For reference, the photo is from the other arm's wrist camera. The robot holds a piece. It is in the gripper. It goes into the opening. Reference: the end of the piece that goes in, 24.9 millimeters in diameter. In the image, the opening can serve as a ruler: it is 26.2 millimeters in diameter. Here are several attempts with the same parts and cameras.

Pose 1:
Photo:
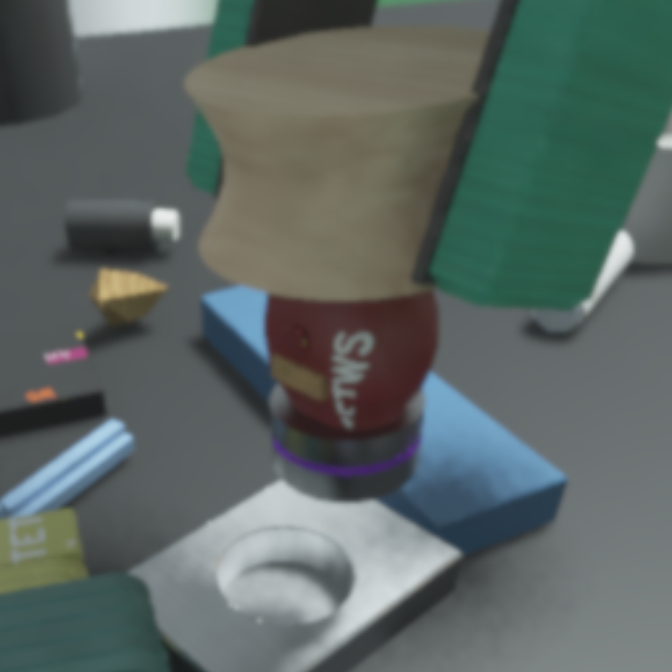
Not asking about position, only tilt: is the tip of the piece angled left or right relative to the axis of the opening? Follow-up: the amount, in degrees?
right, 3°
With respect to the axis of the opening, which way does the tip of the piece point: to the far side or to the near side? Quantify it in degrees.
near side, 2°
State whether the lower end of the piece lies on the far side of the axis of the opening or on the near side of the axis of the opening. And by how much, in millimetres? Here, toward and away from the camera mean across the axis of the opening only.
far side, 1.8 mm
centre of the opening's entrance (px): (285, 572)
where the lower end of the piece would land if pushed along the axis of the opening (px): (335, 569)

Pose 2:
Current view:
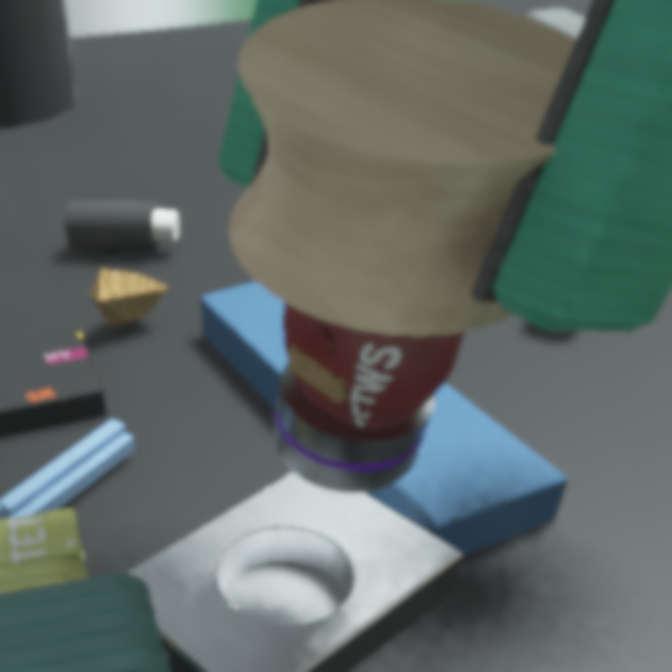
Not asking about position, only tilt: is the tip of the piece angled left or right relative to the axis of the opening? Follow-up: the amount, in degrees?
left, 5°
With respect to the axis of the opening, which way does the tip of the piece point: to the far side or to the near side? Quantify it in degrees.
far side, 8°
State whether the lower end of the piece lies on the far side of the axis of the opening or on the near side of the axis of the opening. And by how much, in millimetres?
far side, 3.9 mm
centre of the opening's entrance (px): (285, 572)
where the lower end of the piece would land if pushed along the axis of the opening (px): (334, 561)

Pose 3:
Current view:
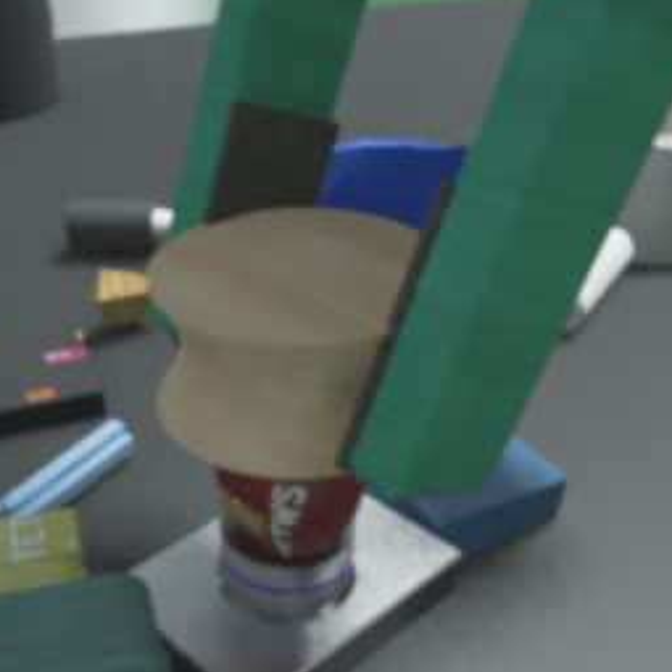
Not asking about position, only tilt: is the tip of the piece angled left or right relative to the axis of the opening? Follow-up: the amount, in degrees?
0°
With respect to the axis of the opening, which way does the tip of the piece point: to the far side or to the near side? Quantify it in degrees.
0°
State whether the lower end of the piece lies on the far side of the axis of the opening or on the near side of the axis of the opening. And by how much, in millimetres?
0.0 mm
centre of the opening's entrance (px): (285, 572)
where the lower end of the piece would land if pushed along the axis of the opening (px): (285, 572)

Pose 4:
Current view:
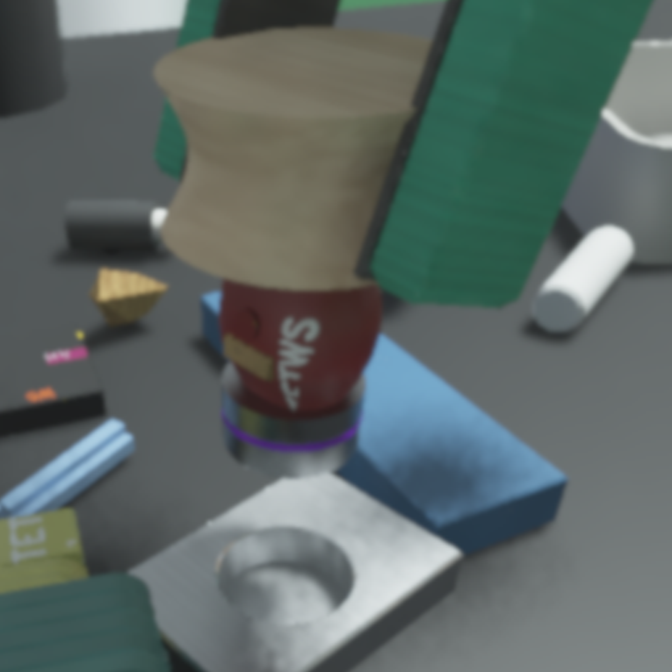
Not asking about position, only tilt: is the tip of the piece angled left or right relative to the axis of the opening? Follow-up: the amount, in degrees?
left, 2°
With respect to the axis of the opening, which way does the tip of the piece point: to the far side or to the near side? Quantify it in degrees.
0°
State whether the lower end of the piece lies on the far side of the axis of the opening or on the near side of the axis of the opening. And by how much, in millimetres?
far side, 10.3 mm
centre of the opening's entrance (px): (285, 572)
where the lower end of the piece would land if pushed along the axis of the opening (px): (286, 536)

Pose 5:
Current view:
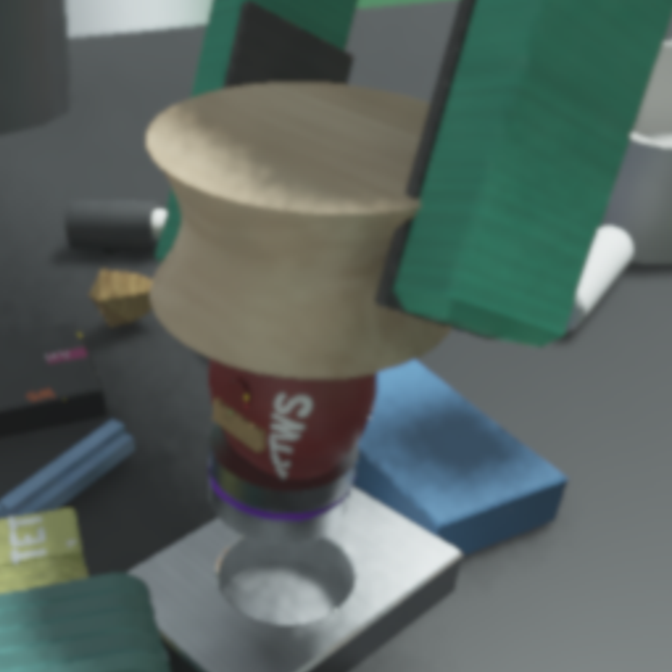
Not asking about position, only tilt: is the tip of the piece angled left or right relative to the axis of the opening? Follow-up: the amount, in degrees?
left, 4°
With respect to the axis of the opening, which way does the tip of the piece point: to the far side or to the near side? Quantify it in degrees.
far side, 2°
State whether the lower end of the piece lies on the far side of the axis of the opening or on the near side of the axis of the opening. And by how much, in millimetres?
near side, 1.0 mm
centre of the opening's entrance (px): (285, 572)
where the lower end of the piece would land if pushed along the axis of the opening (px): (275, 575)

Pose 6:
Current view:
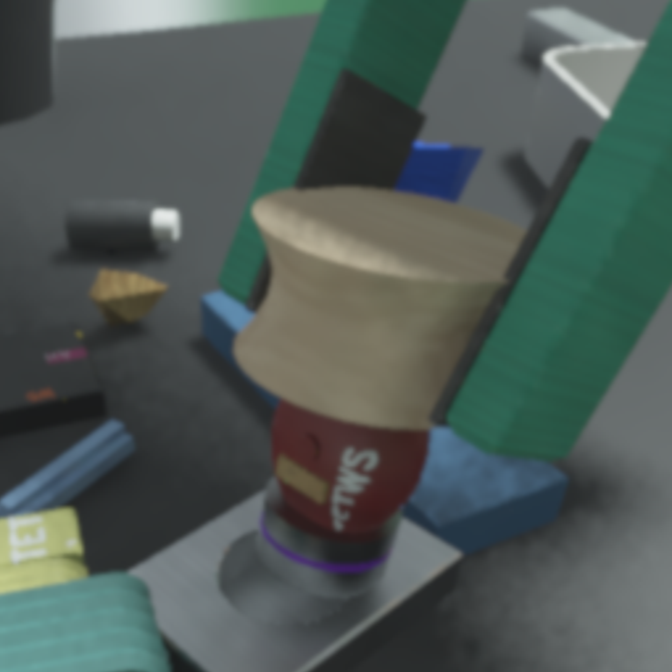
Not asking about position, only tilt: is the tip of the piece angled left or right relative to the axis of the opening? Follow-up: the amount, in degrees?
left, 8°
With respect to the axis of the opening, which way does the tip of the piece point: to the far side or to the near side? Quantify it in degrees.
near side, 7°
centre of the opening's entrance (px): (285, 572)
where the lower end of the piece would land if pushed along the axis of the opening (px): (319, 571)

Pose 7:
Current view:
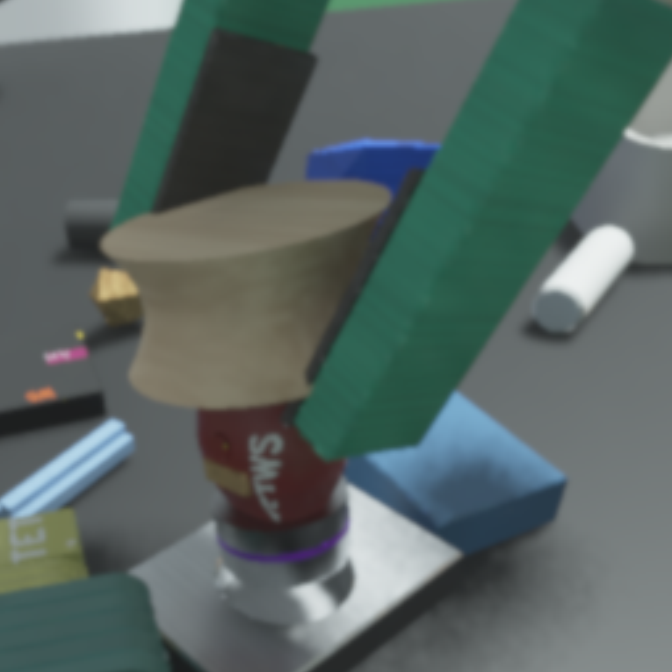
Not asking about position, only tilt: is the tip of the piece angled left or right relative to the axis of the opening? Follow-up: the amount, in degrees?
right, 8°
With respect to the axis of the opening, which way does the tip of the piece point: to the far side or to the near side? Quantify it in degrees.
near side, 10°
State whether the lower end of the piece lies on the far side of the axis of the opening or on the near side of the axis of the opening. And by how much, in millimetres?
near side, 0.2 mm
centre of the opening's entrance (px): (285, 572)
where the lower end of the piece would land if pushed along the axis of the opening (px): (285, 572)

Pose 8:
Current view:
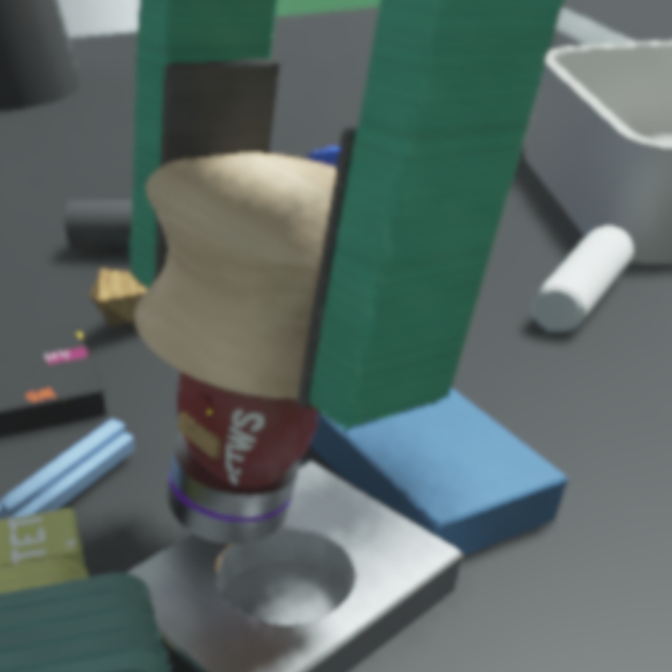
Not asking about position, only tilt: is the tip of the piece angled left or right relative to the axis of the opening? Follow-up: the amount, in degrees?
left, 10°
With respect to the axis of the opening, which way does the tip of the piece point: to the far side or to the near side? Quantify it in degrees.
near side, 1°
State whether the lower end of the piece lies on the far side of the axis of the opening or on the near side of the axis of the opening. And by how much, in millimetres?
far side, 14.9 mm
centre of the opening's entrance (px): (285, 572)
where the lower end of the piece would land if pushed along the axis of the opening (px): (226, 521)
